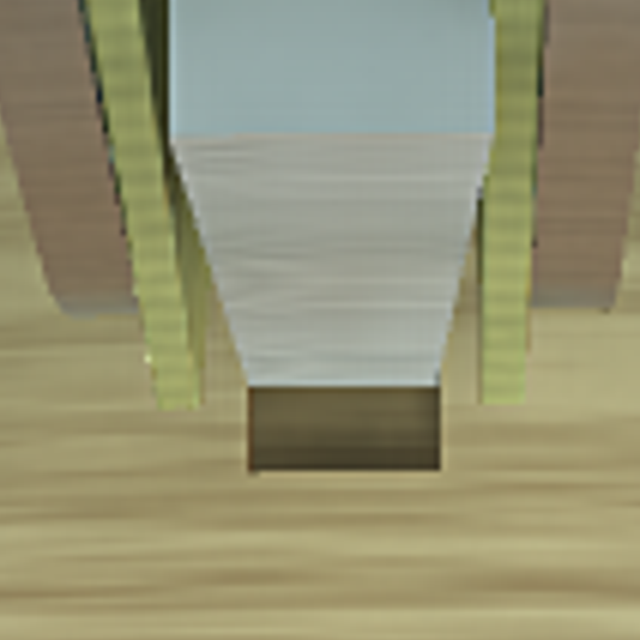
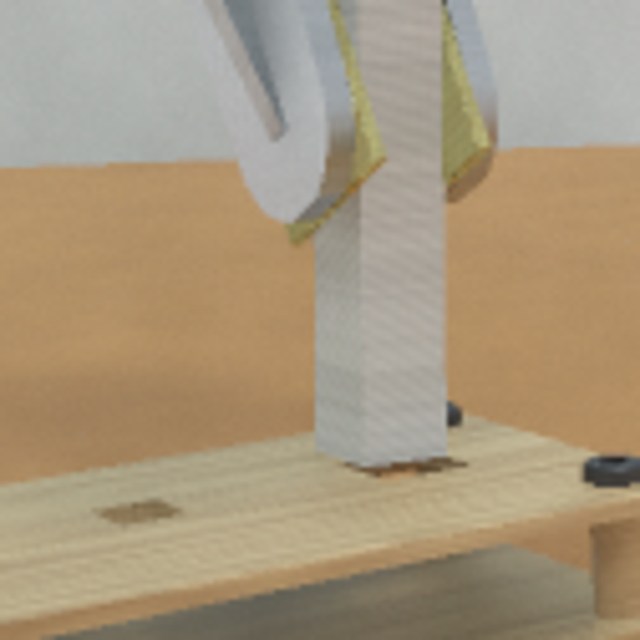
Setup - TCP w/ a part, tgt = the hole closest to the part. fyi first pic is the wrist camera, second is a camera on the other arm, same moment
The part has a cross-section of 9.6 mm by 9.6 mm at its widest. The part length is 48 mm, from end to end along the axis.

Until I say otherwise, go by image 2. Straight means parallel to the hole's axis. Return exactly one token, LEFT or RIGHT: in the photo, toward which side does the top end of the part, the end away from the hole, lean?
RIGHT
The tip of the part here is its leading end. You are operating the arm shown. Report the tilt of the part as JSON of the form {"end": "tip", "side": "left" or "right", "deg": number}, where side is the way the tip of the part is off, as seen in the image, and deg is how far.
{"end": "tip", "side": "left", "deg": 2.1}
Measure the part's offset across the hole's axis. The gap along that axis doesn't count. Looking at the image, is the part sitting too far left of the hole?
Yes
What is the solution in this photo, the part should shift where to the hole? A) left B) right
B
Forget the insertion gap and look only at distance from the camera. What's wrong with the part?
Too far from the camera.
